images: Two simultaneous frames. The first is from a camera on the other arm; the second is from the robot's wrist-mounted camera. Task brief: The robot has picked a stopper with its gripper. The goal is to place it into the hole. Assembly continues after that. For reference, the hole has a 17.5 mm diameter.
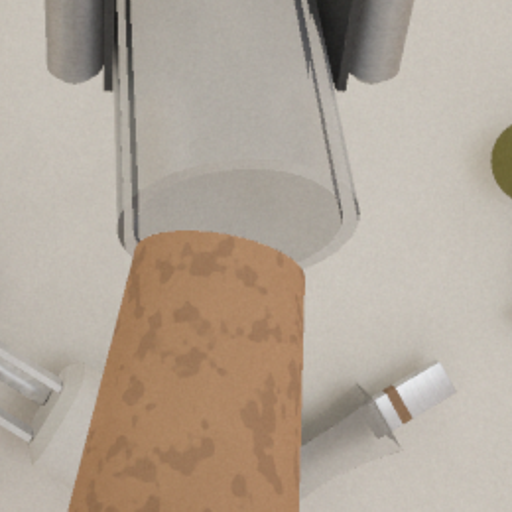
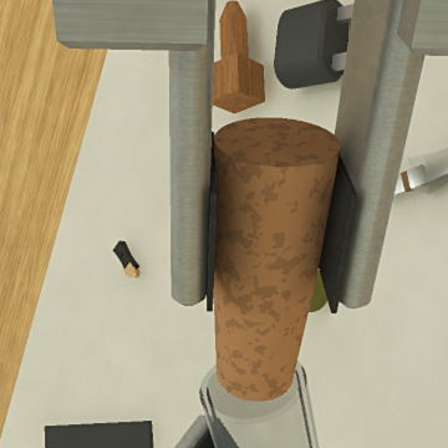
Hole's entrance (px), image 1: (237, 226)
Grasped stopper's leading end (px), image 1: (218, 266)
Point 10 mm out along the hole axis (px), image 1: (250, 340)
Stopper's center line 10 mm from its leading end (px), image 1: (200, 391)
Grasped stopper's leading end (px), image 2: (254, 373)
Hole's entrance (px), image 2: (252, 384)
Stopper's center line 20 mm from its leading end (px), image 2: (263, 282)
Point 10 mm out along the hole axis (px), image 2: (242, 342)
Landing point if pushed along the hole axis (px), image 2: (258, 389)
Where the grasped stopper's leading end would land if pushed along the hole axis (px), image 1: (214, 223)
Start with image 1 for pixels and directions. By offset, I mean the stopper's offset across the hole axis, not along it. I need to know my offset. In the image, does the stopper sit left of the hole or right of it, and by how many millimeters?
Left of it, 1.9 mm
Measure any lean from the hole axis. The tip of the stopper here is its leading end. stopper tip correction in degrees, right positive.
-13.0
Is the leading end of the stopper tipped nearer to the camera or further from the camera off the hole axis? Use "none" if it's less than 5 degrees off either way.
Nearer
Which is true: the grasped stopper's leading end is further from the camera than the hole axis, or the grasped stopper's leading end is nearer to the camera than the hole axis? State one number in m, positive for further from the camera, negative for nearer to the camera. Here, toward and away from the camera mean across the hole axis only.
-0.0009
